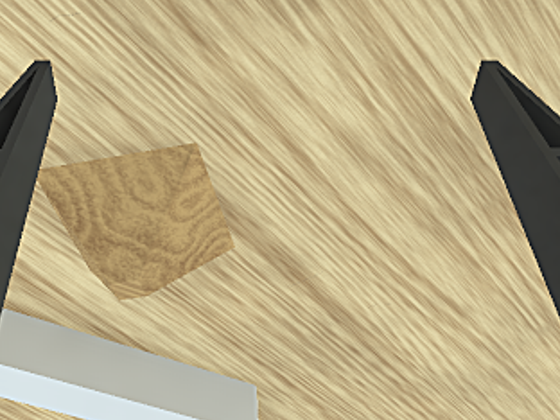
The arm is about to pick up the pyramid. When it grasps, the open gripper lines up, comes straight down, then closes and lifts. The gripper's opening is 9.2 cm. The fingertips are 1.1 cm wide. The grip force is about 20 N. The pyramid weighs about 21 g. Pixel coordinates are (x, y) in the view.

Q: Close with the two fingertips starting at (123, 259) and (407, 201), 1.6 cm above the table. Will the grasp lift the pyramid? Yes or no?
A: No
